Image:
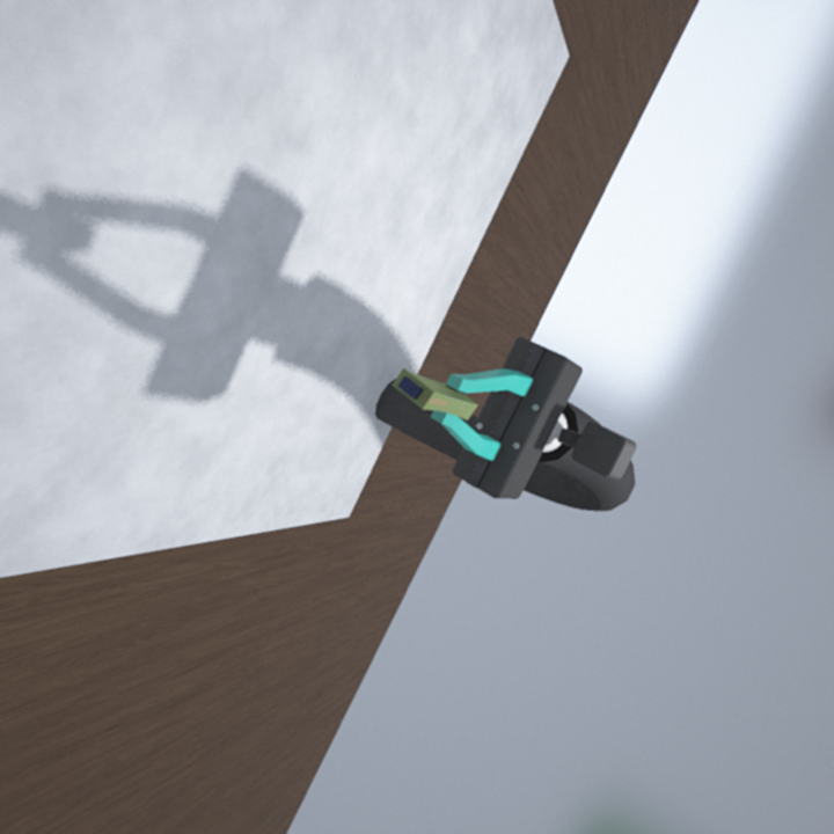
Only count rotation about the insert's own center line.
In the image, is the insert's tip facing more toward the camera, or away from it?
Toward
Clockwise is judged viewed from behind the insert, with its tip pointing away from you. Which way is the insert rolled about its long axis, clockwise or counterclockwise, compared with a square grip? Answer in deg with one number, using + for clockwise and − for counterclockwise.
-9
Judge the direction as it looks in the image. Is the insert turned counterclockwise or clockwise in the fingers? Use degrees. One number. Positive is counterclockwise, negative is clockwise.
-9
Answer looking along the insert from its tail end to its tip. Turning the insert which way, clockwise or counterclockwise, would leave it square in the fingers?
Clockwise
